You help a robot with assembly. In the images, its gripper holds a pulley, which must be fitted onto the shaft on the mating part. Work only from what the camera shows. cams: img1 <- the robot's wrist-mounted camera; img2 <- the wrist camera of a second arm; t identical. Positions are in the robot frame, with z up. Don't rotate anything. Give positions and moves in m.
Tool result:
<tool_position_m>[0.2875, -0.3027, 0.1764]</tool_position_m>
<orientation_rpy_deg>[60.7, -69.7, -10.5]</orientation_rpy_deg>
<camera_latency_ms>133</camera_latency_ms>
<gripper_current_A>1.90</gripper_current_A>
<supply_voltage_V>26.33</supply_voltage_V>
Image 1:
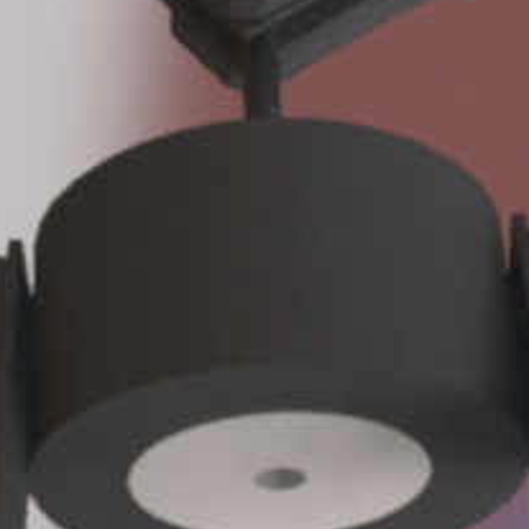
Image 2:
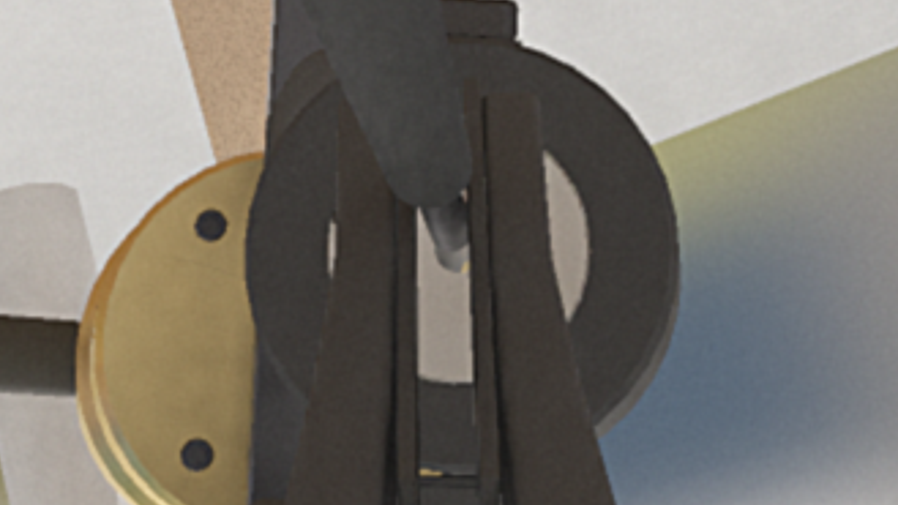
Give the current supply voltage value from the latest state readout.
26.33 V
